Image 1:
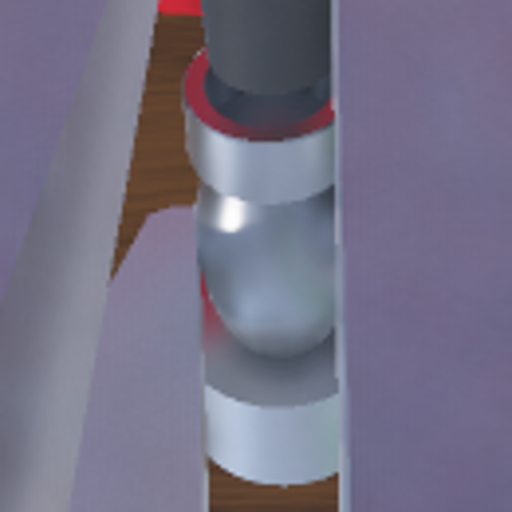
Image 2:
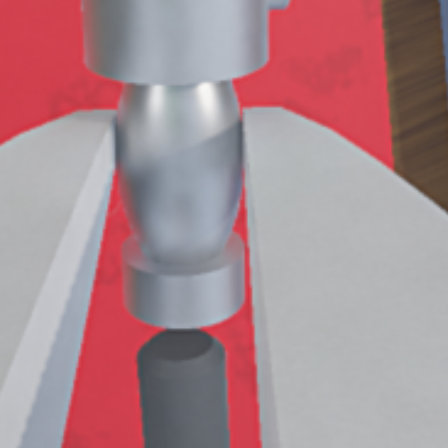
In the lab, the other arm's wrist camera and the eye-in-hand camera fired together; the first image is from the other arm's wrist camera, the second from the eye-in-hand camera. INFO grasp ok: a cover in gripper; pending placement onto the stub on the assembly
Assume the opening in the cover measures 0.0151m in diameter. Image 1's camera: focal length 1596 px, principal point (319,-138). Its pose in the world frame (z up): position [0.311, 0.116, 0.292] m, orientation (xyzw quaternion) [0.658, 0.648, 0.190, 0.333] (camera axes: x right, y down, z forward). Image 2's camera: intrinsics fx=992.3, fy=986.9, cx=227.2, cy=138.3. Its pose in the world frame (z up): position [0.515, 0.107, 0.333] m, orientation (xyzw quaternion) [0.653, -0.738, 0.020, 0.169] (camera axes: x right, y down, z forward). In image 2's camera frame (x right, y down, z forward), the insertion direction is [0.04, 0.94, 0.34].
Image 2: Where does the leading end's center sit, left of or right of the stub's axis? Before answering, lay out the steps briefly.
Leading end at (184,298), stub at (180,343)
Gap along the axis ≈ 6.4 mm
Pushed straight on, it lands at (186,331)
Its miss has a component of 6.9 px right
Scale that way ≈ 6.05 px/mm
Offset = 6.9 / 6.05 = 1.1 mm
=> right
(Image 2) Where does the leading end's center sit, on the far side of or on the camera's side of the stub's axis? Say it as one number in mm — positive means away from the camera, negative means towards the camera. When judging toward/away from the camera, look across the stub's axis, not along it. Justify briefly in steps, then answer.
Image 2: leading end at (184,298), stub at (180,343)
Image 1: leading end at (269,80), stub at (275,60)
Let g be the gap along the axis, d the offset away from image 2's camera, and s the offset to the right in image 2
s ≈ 1.1 mm
In image 2 it looks 7.3 mm out along the axis: 0.86 g + 0.52 d = 7.3
In image 1 it looks 2.2 mm out along the axis: 0.73 g - 0.68 d - 0.04 s = 2.2
Solving: g = 6.4 mm, d = 3.5 mm
=> +3.5
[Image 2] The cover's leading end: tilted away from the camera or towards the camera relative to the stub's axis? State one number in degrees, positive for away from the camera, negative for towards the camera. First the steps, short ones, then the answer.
If it were straight, the cover would be seen about 61° from end-on
It's seen about 60° from end-on
Its back end leans 61 - 60 = 1° towards the camera, so its leading end points away from the camera
=> +1
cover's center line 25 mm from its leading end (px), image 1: (277,230)
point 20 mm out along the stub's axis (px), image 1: (286,185)
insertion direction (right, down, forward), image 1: [-0.05, -0.81, -0.59]
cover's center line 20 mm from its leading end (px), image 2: (180,187)
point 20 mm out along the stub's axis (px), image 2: (173,233)
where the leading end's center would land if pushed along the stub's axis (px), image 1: (265,39)
